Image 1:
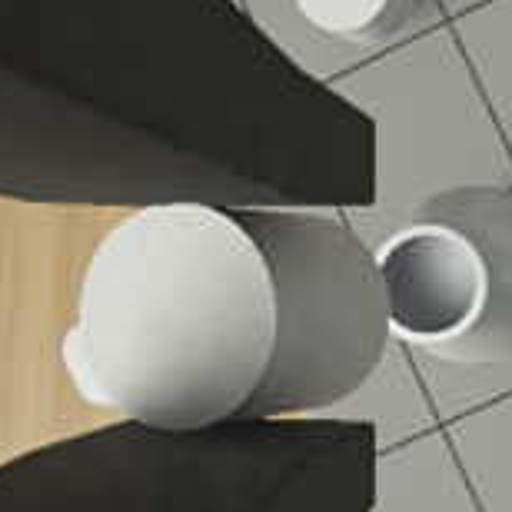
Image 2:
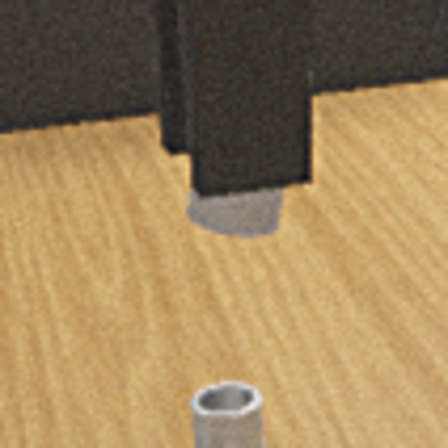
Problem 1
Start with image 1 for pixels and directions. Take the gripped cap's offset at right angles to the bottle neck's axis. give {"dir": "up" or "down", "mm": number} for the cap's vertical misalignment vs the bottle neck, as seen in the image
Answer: {"dir": "down", "mm": 1}

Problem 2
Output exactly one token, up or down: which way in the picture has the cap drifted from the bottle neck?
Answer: down

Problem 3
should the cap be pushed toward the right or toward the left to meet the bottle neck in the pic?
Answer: toward the right

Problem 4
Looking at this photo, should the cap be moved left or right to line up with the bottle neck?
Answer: It should be moved right.

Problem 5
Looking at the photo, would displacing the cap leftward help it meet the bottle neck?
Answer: No

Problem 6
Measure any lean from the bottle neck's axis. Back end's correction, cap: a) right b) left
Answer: a

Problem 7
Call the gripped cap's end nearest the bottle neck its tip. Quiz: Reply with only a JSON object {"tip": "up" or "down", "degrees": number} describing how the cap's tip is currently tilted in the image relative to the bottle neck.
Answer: {"tip": "down", "degrees": 2}

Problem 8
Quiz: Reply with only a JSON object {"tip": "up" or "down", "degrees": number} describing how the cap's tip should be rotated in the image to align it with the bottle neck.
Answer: {"tip": "up", "degrees": 2}
